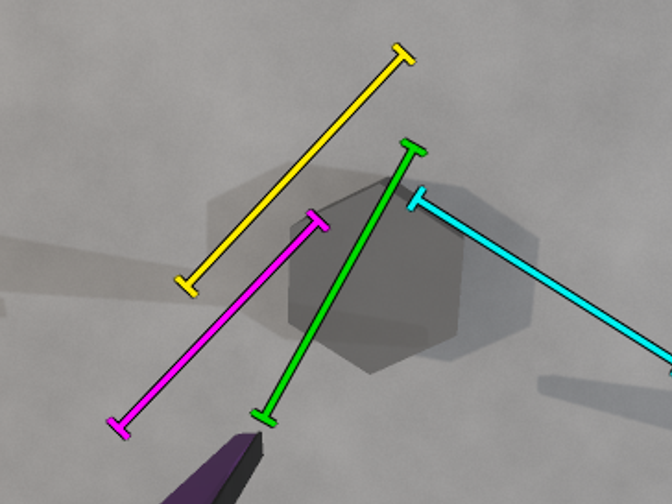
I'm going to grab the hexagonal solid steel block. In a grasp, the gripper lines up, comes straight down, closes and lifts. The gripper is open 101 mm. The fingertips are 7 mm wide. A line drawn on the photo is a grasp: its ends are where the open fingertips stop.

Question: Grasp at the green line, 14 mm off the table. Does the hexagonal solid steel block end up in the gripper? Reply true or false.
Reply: true
